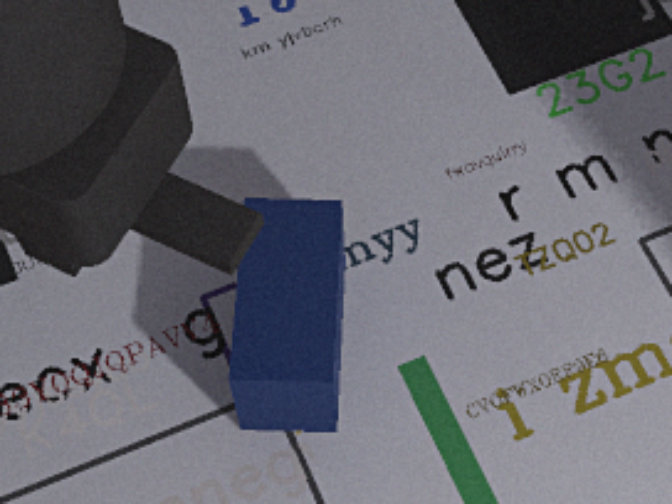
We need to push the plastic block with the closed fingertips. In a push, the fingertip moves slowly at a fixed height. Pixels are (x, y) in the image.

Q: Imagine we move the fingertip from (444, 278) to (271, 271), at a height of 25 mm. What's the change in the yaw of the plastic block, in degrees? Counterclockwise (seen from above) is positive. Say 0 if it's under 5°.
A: 48
